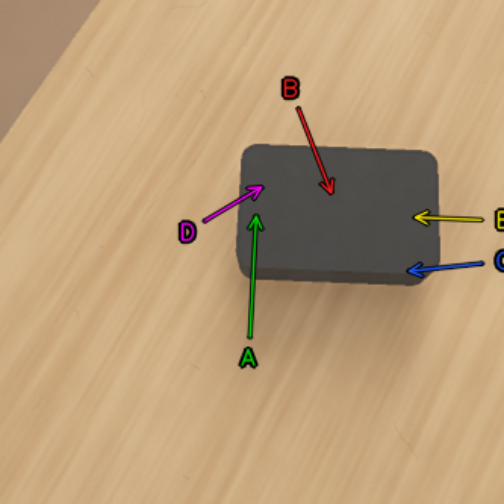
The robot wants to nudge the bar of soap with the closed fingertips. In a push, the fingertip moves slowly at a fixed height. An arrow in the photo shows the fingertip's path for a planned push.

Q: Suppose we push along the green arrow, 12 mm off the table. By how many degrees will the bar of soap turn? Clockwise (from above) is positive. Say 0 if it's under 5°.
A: 25
